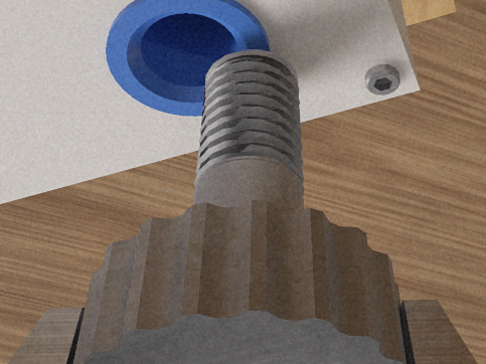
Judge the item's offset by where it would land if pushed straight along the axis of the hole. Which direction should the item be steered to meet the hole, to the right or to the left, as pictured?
It should be steered to the left.

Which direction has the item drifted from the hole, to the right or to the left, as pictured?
It has drifted to the right.

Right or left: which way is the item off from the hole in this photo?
It's off to the right.

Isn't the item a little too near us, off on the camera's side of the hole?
No

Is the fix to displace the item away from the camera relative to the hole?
No
